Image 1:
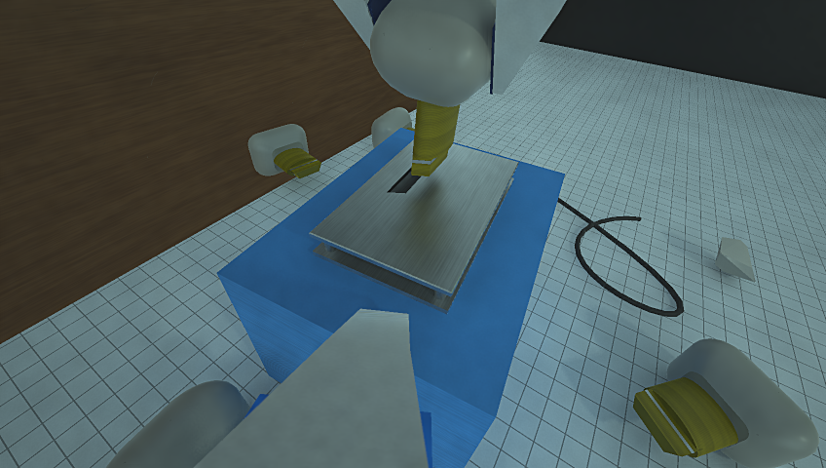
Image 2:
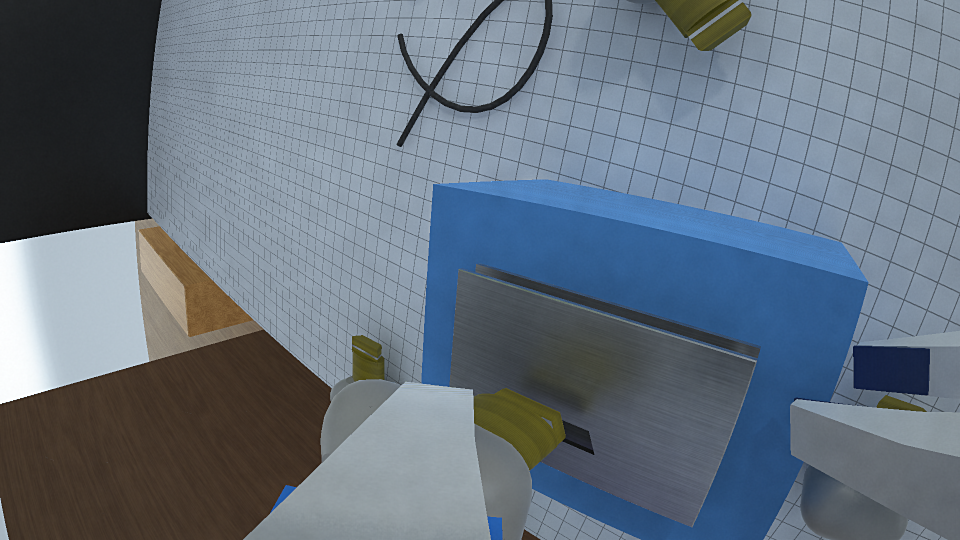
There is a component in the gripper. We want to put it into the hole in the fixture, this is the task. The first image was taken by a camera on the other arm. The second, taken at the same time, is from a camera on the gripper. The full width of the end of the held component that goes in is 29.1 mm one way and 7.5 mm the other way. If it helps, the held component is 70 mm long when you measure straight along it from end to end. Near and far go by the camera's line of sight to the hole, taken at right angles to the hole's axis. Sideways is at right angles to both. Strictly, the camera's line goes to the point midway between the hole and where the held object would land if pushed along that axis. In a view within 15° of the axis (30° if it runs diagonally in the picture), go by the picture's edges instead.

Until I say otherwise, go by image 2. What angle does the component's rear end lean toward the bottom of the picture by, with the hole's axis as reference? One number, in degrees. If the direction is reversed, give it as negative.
-1
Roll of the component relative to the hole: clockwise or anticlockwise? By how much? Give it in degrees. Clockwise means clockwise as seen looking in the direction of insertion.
1° clockwise
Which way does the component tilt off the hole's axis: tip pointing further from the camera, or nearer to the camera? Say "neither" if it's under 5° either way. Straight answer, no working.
neither
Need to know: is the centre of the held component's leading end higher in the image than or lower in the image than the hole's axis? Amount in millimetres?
10.8 mm higher
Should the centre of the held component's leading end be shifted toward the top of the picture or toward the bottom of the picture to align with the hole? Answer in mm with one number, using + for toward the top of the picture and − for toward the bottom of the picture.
-10.8
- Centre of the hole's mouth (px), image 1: (408, 179)
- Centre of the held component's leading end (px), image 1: (431, 164)
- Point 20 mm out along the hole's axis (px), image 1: (411, 142)
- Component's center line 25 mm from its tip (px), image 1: (438, 114)
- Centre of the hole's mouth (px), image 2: (557, 428)
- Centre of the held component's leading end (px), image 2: (530, 409)
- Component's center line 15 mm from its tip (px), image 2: (504, 427)
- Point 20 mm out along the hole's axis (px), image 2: (526, 456)
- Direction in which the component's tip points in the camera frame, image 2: [0.60, -0.15, 0.78]
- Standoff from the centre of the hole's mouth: 7.2 mm
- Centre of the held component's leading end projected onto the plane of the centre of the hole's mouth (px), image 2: (542, 400)
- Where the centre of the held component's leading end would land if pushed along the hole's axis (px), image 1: (430, 177)
